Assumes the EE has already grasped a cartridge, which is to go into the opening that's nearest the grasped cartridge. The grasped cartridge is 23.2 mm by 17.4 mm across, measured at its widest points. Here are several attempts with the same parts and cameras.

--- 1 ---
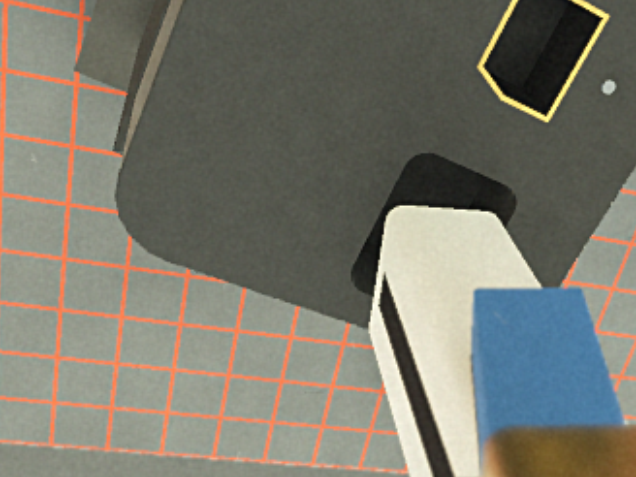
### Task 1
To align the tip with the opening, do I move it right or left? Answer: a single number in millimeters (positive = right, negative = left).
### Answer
2.3

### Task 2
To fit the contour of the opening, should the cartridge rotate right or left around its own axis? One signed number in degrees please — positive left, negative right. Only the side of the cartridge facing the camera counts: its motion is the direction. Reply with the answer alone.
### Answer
-18

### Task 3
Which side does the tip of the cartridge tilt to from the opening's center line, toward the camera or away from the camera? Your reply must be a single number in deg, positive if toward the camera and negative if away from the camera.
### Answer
0

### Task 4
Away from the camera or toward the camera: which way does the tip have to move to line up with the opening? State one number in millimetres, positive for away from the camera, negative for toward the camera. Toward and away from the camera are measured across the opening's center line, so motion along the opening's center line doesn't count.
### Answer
-2.2

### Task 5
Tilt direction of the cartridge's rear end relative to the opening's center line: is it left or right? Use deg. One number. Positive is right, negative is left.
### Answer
1
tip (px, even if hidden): (431, 275)
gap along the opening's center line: 6.0 mm

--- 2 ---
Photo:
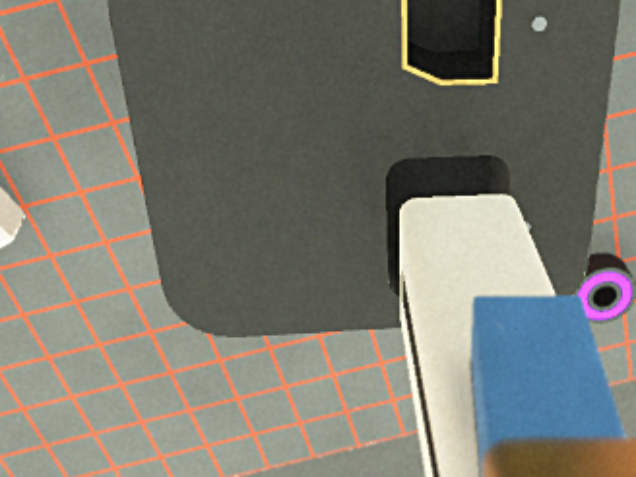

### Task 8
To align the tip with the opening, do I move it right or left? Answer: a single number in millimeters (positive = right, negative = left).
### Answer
0.0

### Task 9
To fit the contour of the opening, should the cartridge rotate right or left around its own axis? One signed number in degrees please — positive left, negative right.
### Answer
0

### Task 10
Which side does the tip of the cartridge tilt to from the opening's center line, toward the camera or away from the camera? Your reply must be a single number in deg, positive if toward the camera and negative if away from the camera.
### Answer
0

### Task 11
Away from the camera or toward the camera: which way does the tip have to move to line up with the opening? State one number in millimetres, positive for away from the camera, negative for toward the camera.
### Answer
0.0

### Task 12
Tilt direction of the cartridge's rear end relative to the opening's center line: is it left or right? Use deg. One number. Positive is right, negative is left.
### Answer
0
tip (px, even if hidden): (456, 262)
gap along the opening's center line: 10.4 mm
